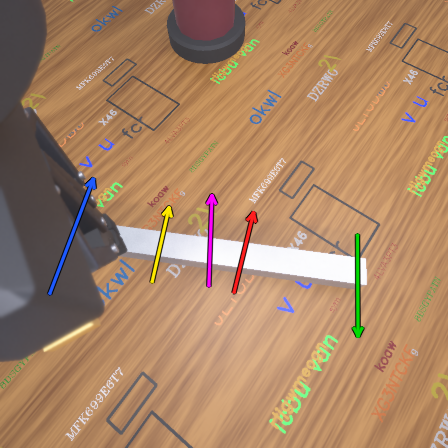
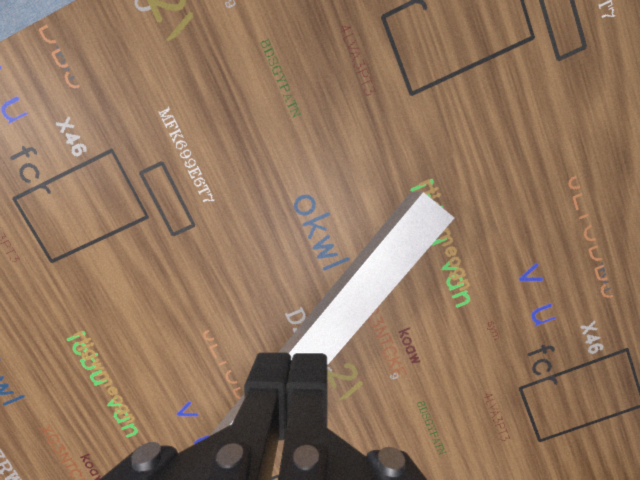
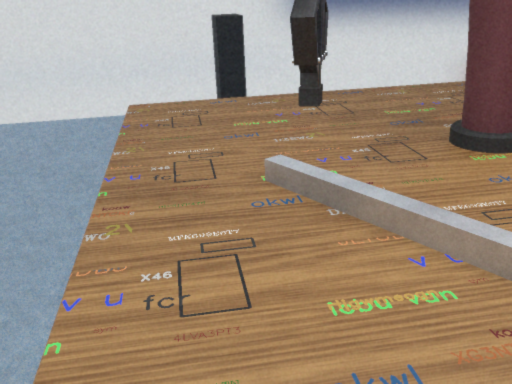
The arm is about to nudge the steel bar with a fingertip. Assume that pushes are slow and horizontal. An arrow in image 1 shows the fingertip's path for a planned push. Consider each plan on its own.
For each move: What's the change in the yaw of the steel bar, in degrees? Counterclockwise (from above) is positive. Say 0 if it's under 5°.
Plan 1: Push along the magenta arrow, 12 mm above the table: 32
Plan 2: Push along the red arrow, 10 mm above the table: 28
